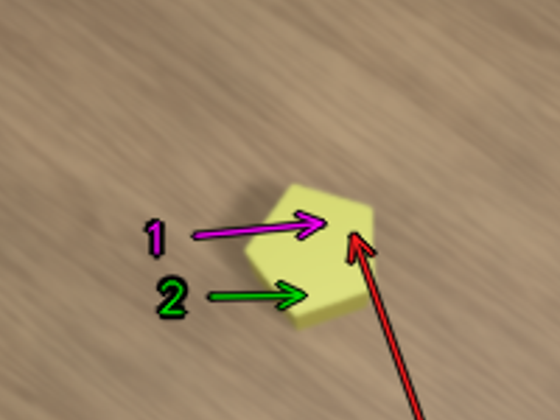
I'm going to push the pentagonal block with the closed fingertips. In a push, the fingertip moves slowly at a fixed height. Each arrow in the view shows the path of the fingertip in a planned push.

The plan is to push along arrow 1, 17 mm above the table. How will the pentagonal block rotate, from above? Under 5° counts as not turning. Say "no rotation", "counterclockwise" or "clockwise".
clockwise
